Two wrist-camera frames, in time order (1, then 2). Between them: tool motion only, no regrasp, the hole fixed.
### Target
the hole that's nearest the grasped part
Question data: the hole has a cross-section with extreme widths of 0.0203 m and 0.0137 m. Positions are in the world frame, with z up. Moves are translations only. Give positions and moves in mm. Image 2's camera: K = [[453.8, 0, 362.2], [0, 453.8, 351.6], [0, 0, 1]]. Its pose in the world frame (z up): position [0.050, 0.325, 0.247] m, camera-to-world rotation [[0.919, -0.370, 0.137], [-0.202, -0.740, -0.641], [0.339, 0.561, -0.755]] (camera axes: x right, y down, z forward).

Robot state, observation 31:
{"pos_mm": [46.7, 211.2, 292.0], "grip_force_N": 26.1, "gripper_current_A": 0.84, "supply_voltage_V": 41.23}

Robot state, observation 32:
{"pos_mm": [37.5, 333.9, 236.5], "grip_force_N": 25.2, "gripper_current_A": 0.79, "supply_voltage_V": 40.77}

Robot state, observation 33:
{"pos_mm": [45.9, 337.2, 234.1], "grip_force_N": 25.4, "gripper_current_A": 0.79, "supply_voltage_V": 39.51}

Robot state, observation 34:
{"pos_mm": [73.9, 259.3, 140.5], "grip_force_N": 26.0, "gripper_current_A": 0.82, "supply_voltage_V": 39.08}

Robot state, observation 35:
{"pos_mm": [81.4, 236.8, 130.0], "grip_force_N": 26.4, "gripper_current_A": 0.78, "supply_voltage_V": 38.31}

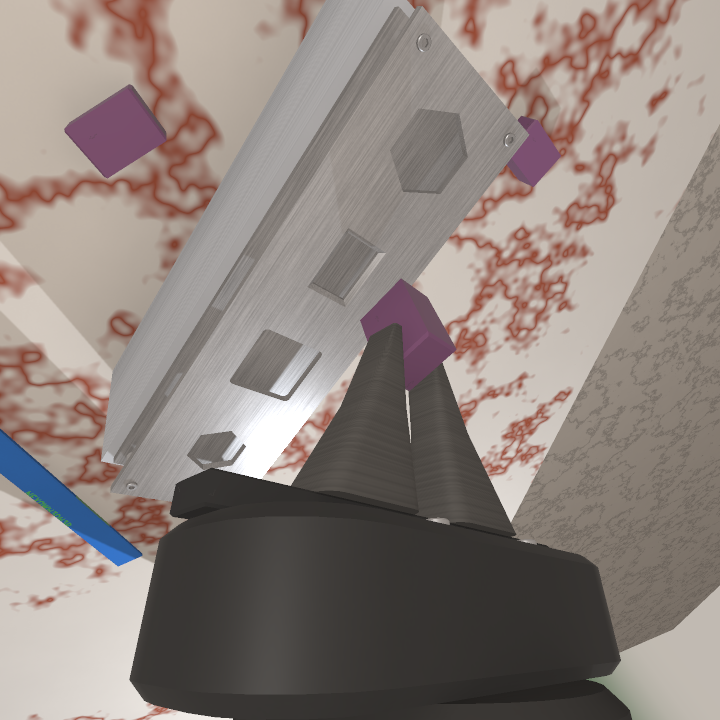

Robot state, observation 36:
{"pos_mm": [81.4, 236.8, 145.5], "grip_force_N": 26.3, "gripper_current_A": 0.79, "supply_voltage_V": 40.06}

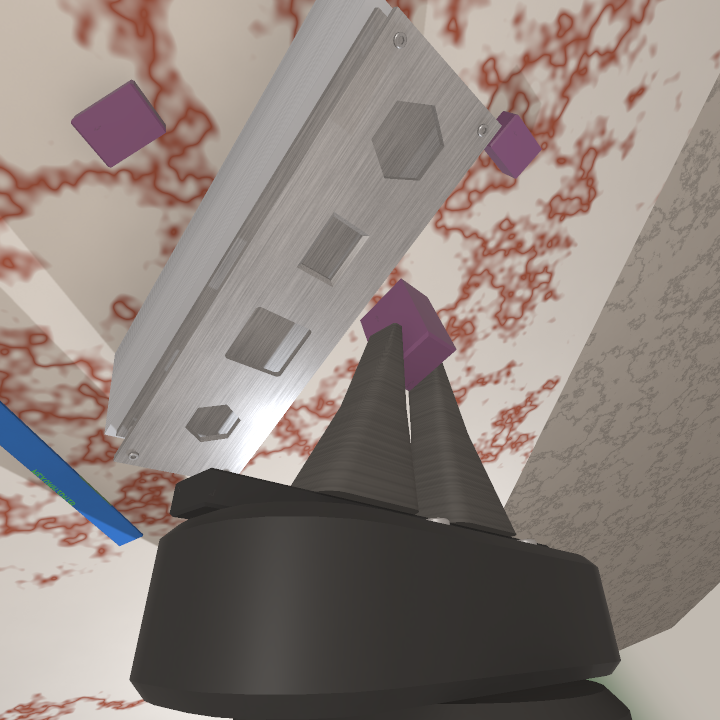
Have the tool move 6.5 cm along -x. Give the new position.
[16.4, 236.8, 145.5]
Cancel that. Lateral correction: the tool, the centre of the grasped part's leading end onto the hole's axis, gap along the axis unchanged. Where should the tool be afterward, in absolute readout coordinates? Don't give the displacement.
[72.5, 247.8, 145.5]
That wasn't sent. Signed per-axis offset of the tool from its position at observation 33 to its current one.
[35.5, -100.4, -88.6]
